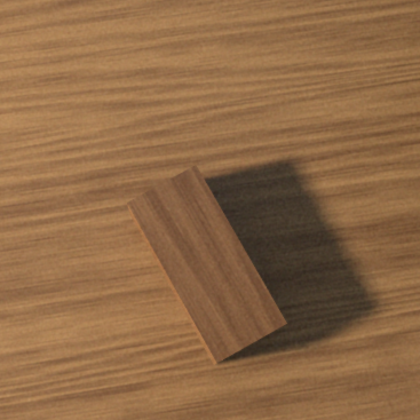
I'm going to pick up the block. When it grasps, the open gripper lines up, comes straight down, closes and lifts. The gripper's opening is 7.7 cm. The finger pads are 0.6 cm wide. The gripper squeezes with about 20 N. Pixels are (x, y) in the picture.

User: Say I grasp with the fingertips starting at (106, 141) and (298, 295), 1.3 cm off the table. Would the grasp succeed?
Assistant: No
